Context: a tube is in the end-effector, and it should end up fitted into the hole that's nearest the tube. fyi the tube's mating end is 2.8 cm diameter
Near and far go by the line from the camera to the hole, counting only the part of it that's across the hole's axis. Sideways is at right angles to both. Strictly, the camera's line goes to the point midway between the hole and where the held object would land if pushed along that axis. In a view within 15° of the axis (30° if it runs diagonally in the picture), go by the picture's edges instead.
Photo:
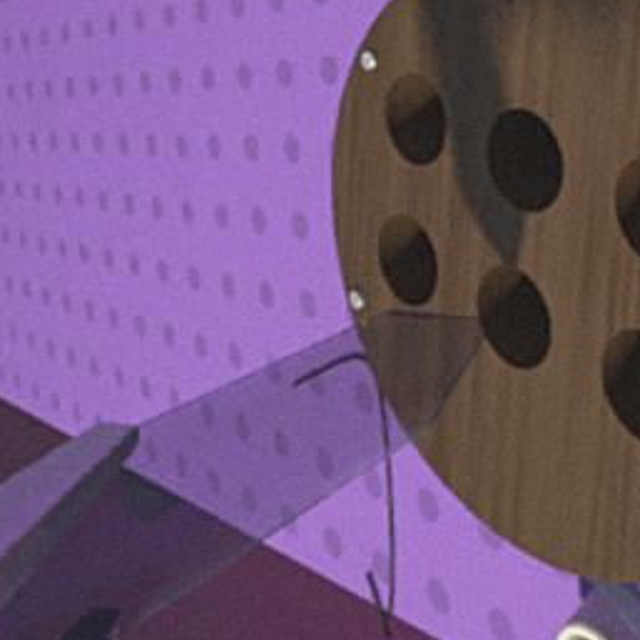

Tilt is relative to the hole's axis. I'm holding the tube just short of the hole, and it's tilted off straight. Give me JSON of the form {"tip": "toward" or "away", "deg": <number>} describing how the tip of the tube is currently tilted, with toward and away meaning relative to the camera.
{"tip": "away", "deg": 6}

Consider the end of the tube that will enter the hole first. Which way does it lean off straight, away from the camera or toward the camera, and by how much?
Away from the camera, 6°

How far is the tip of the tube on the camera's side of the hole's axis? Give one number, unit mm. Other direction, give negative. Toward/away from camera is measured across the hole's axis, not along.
6.3

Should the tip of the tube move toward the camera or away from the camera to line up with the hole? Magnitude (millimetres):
away, 6.3 mm

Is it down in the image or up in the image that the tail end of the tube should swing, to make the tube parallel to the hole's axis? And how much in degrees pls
down, 3°

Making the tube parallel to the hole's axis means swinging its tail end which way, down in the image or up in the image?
down
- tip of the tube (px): [475, 330]
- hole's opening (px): [513, 316]
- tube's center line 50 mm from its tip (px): [306, 425]
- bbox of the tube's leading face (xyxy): [465, 316, 485, 344]
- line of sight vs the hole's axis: 51°
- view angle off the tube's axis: 47°
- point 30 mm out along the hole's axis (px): [430, 370]
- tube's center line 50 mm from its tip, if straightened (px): [297, 444]
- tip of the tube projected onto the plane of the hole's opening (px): [522, 300]
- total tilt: 7°
